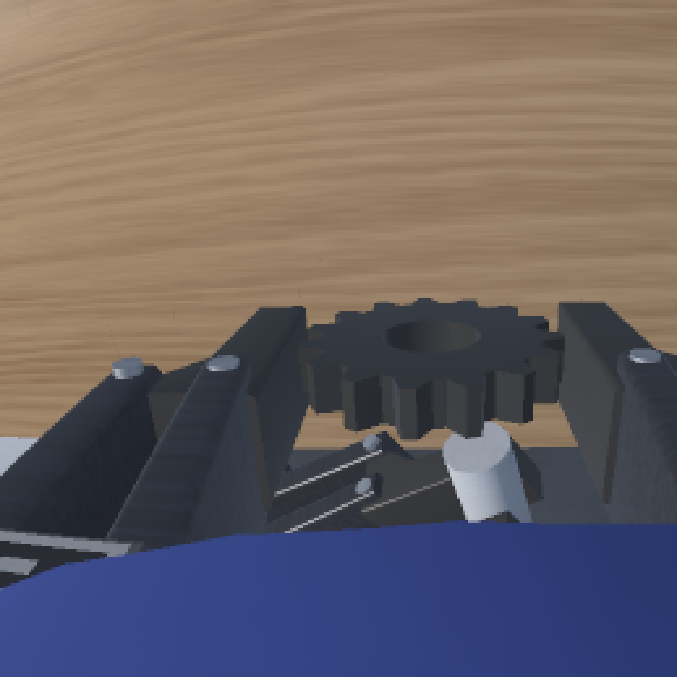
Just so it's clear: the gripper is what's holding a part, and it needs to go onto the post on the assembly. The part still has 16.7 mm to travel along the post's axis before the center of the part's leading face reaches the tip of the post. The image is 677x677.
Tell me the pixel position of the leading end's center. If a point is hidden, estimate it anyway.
[432, 378]
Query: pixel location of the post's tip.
[476, 446]
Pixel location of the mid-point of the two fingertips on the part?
[433, 350]
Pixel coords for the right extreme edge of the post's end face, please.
[508, 435]
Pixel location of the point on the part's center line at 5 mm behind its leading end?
[431, 354]
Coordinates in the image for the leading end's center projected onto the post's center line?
[456, 385]
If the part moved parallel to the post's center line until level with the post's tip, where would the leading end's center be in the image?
[453, 439]
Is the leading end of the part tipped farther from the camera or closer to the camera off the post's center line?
closer
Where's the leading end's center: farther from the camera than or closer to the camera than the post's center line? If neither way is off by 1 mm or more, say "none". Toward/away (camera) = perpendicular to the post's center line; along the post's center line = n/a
farther
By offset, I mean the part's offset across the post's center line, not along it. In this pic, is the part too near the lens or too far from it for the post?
Too far
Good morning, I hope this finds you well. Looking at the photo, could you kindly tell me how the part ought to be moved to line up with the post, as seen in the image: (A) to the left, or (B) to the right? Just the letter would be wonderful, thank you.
B
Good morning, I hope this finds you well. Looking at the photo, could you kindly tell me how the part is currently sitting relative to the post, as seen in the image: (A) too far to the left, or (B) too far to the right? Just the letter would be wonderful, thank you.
A
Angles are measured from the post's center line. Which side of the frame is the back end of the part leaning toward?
Right
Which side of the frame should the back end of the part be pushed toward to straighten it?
Left
